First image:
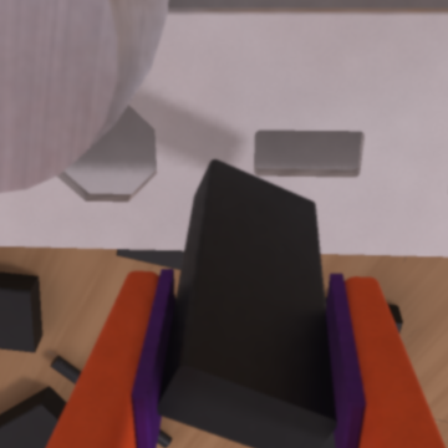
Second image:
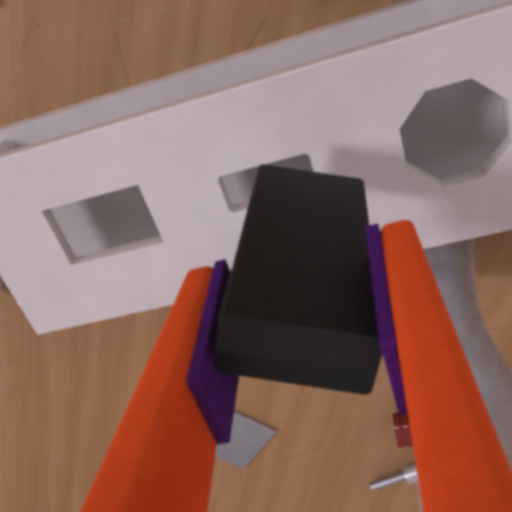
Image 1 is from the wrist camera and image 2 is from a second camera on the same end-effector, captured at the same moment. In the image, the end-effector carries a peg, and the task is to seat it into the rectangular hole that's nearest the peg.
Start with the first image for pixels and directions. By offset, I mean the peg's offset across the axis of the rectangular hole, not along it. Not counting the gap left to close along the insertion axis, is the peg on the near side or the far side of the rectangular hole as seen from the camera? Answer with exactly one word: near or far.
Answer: far
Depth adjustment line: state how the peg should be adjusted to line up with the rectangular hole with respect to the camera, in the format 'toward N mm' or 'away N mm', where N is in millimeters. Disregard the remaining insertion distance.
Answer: toward 2 mm
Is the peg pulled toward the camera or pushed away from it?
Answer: pushed
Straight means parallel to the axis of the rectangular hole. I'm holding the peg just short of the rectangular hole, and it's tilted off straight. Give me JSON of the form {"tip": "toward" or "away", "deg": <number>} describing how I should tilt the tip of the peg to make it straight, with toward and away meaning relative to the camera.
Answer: {"tip": "away", "deg": 4}
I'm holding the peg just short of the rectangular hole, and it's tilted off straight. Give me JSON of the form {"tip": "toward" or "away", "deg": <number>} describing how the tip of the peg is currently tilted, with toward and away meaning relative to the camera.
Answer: {"tip": "toward", "deg": 4}
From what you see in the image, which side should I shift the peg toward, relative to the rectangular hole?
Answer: The right
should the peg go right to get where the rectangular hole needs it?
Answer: yes
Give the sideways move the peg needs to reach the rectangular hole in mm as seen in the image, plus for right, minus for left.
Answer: +13 mm
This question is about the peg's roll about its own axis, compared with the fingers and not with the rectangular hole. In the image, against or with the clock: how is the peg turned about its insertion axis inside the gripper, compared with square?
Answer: with the clock
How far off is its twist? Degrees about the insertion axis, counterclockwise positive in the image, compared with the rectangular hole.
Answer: -24
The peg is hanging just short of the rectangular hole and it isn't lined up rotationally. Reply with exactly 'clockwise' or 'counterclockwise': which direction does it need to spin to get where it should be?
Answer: counterclockwise
